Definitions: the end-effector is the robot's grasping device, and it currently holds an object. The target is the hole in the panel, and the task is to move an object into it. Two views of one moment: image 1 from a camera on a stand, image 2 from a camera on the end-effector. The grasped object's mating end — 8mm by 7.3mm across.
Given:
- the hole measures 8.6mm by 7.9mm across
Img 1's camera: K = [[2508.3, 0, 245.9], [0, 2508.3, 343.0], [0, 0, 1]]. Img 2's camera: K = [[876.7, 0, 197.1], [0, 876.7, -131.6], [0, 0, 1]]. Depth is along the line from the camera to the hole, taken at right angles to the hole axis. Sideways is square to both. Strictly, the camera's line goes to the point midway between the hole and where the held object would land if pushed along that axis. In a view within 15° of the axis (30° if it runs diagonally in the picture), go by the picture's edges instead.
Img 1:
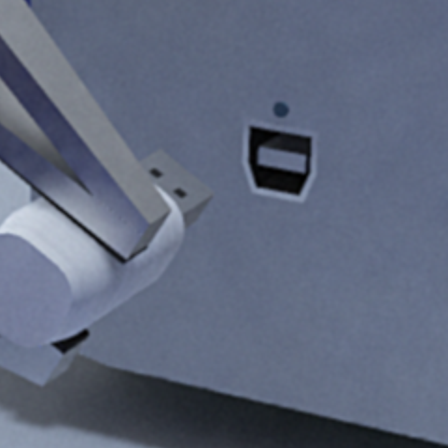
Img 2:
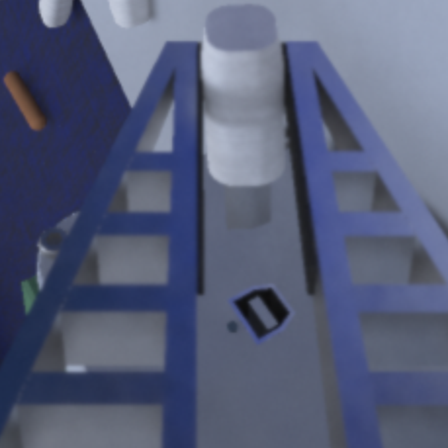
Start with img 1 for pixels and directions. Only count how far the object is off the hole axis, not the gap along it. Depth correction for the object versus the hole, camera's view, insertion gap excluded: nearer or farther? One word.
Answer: farther
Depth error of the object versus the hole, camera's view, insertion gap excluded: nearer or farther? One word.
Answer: nearer
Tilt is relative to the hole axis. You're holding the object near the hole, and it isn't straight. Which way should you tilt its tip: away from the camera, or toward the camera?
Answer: toward
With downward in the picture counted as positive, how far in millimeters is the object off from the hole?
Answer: -3.3 mm
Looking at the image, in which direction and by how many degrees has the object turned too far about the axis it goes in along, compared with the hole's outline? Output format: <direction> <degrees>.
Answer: clockwise 31
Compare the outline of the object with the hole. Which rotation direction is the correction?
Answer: Counterclockwise
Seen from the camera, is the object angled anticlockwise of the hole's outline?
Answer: No
